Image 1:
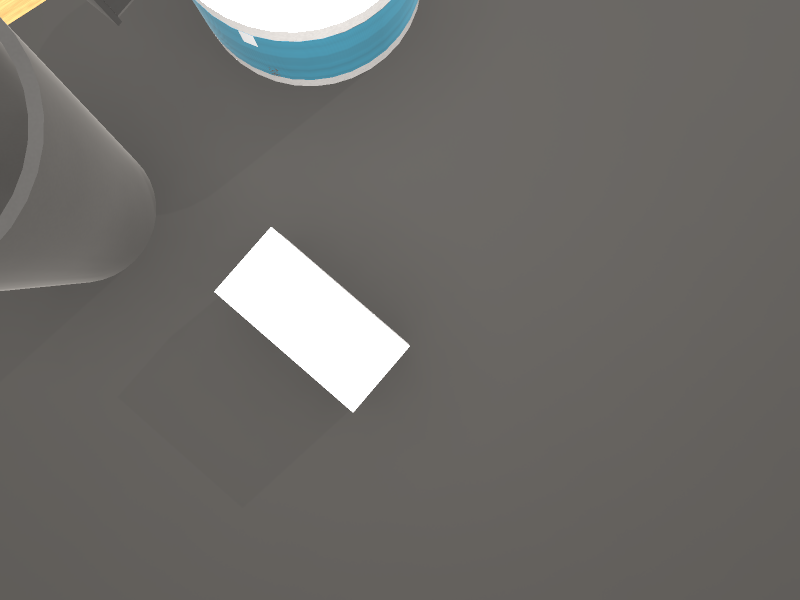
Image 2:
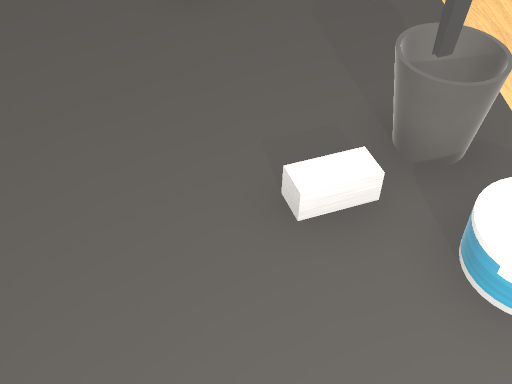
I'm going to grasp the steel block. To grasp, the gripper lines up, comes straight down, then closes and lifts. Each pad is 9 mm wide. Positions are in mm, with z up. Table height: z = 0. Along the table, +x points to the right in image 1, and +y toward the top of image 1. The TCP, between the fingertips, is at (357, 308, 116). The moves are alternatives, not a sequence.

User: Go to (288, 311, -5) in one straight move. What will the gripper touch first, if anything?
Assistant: The cup

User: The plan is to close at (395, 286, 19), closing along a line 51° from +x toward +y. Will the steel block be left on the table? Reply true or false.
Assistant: false

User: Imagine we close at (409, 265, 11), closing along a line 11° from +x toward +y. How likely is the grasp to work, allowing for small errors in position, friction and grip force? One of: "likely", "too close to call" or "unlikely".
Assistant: unlikely
